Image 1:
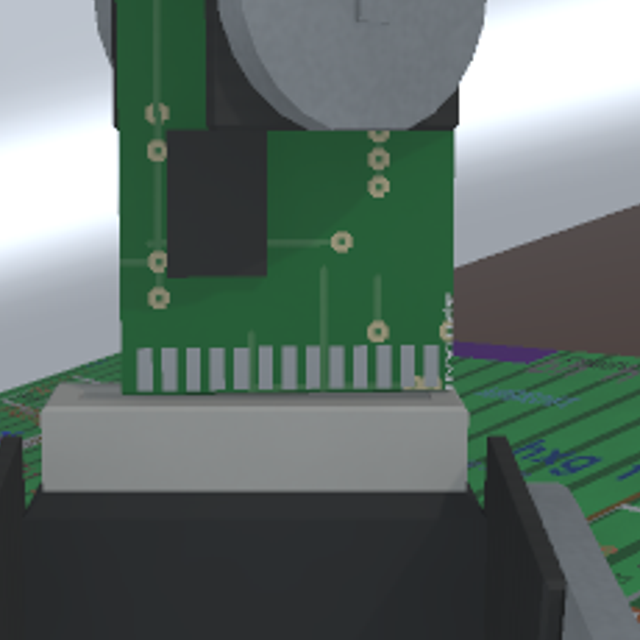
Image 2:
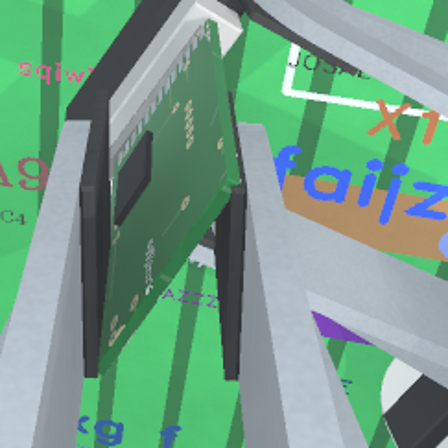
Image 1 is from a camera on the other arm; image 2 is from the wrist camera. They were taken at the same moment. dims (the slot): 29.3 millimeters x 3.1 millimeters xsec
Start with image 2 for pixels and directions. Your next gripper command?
Swing the gripped PCB's back end 2.6° right, pivoting on its leading end. Turn it 3.3° clockwise, as seen from its back end. Move the gripped PCB 1.7 mm left and 2.1 mm to the far side. Then guide it straight in.

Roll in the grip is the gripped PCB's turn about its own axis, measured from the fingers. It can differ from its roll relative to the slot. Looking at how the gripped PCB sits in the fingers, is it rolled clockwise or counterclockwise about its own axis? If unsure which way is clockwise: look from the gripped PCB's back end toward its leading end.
Clockwise
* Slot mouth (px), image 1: x=254, y=393
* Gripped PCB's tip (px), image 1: x=286, y=391
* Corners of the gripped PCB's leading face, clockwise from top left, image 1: x=122, y=392, x=447, y=387, x=451, y=391, x=121, y=396
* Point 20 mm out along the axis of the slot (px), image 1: x=254, y=157
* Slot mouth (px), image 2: x=154, y=105
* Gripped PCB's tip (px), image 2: x=164, y=93
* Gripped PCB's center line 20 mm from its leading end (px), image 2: x=163, y=163
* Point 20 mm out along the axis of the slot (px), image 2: x=159, y=181
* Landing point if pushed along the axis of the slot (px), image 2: x=164, y=92
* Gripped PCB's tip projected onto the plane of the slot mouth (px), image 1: x=286, y=394

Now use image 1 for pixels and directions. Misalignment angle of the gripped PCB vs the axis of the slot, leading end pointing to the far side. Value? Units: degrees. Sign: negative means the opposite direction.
-3.2

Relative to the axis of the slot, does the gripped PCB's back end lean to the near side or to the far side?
Far side
